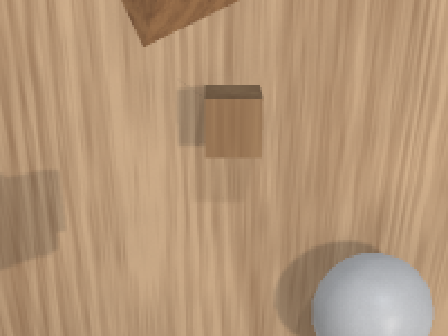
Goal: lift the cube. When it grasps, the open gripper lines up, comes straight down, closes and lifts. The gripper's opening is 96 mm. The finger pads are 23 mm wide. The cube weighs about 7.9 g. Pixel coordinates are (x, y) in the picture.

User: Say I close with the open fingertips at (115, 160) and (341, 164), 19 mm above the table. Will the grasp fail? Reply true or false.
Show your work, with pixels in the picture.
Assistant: Way in: clear.
The fingers overlap it by 5 mm from their tips.
Width at the pads: 23 mm
Once gripped, the pads press on it head-on.
Weight: about 7.9 g
Center of mass: (232, 120), 9 mm horizontally from the middle of where it's gripped
The pads can hold that.
Answer: false
